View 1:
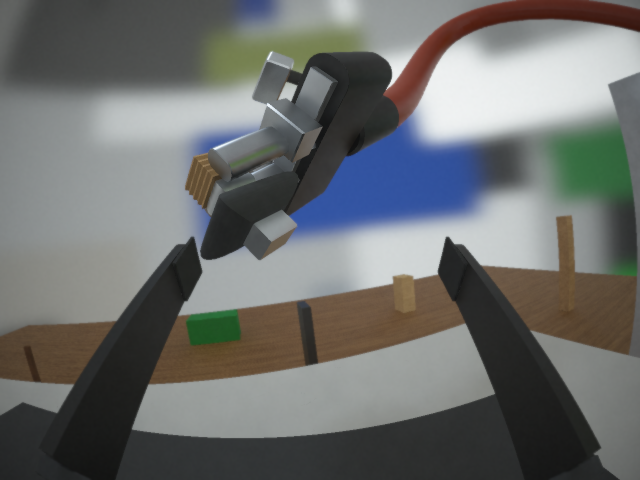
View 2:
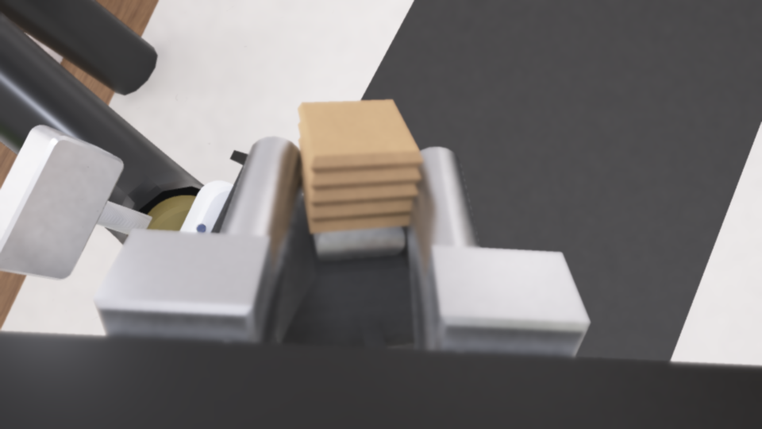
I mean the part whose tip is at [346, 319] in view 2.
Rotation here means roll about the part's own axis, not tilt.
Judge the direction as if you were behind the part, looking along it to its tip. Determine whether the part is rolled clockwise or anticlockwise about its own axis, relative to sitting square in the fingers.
Anticlockwise

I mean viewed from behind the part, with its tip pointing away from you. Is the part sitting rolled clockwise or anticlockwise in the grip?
Anticlockwise

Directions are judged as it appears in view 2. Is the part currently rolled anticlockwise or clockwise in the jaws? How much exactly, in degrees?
12.3° anticlockwise
